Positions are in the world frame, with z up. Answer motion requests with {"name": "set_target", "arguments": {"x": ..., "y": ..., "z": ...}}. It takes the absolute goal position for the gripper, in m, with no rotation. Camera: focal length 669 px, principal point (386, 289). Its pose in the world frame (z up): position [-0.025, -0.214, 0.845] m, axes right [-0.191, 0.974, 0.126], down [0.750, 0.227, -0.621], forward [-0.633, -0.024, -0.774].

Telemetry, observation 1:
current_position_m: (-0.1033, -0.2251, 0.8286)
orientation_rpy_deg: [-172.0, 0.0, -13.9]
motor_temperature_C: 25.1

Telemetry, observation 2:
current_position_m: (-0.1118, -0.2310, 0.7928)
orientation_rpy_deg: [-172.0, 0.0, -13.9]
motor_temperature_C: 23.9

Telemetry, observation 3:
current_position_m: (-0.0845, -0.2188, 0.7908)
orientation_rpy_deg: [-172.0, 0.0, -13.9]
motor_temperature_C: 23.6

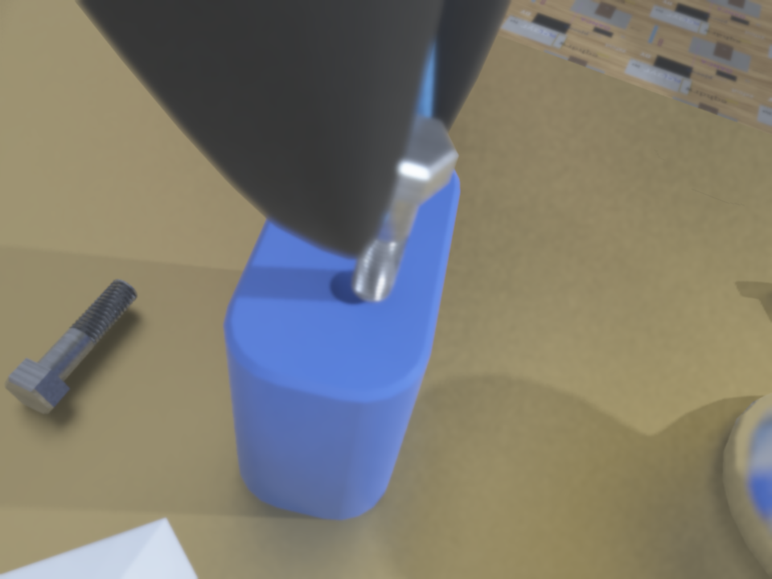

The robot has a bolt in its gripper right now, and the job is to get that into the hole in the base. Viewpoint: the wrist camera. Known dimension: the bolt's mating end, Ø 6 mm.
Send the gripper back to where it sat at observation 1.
{"name": "set_target", "arguments": {"x": -0.1033, "y": -0.2251, "z": 0.8286}}

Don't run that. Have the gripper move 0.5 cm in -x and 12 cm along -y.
{"name": "set_target", "arguments": {"x": -0.0895, "y": -0.3388, "z": 0.7908}}

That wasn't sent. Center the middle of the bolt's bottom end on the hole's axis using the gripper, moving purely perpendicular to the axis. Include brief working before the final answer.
Now at (-0.0845, -0.2188, 0.7908)
Move by (0.0007, -0.0027, 0.0000)
x: -0.0845 + 0.0007 = -0.0838
y: -0.2188 - 0.0027 = -0.2215
z: 0.7908 + 0.0000 = 0.7908
Final answer: {"name": "set_target", "arguments": {"x": -0.0838, "y": -0.2215, "z": 0.7908}}
